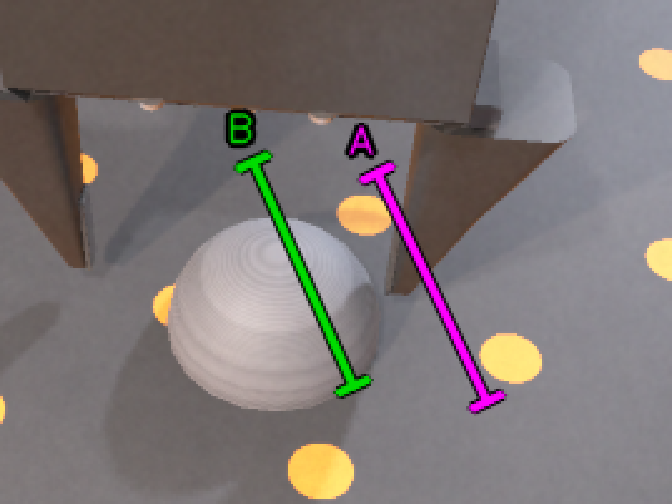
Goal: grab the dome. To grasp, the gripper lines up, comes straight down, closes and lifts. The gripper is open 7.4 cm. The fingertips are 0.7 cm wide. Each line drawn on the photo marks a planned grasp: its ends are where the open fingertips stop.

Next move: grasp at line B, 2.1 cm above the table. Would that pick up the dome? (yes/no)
no
